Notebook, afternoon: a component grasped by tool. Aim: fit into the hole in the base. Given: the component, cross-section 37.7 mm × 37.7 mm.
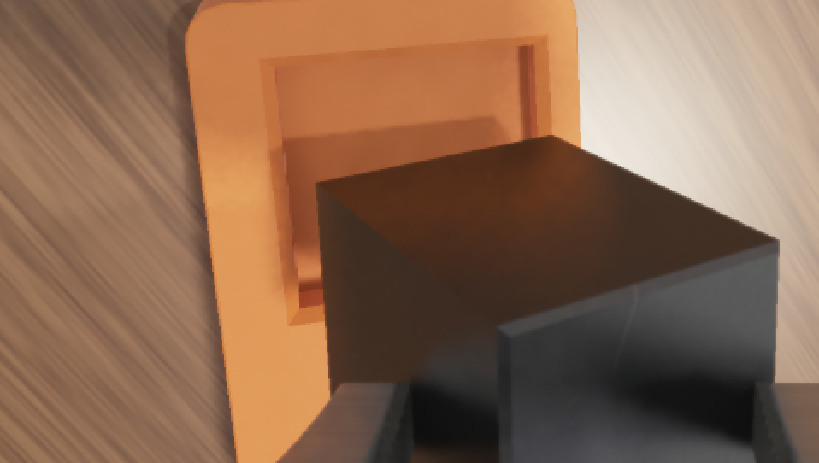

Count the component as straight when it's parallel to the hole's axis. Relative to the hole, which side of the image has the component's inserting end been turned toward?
Left
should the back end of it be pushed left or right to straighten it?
left
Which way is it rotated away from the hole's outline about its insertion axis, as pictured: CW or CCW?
CW
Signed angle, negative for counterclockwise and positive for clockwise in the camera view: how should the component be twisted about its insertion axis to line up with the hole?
-2°
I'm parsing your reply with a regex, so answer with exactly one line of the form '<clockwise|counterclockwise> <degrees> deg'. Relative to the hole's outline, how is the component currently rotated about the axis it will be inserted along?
clockwise 2 deg
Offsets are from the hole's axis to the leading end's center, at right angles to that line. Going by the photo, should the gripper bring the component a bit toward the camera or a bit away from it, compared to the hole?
A bit toward the camera, 8.7 mm.
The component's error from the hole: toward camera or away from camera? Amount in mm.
Away from camera, 8.7 mm.
